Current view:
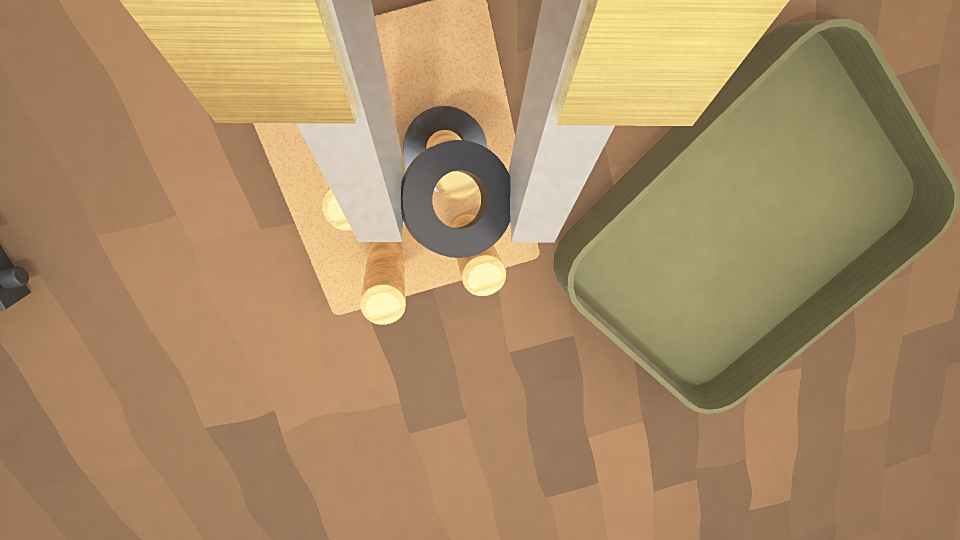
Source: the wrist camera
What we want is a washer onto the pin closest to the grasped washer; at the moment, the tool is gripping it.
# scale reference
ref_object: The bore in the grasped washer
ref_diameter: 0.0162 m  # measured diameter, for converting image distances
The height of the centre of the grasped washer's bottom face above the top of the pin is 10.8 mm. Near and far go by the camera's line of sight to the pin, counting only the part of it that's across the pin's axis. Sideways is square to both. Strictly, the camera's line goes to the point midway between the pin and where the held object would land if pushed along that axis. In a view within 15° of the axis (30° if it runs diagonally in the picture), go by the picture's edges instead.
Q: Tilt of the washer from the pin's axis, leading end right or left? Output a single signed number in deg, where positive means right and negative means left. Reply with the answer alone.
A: -16

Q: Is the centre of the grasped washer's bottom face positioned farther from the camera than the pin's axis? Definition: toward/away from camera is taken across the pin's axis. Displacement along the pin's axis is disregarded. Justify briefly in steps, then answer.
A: Leading end at [454, 199], pin at [458, 178]
Gap along the axis ≈ 10.8 mm
Pushed straight on, it lands at [451, 190]
Its miss has a component of 8.5 px farther from the camera
Scale that way ≈ 3.19 px/mm
Offset = 8.5 / 3.19 = 2.7 mm
Answer: yes

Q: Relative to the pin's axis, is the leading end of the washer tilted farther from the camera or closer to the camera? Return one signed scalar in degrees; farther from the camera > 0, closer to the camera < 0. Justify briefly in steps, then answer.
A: Leading end at [454, 199]
10 mm back along its center line: [465, 200]
If it were straight, that would be at [458, 209]
The difference has a component of 5.6 px closer to the camera
At about 3.55 px/mm, that's 5.6 / 3.55 = 1.6 mm
Its back end leans asin(1.6 / 10) = 9° that way, so its leading end points farther from the camera
Answer: 9
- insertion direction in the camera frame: [-0.13, -0.38, 0.91]
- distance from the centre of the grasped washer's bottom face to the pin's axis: 4.3 mm
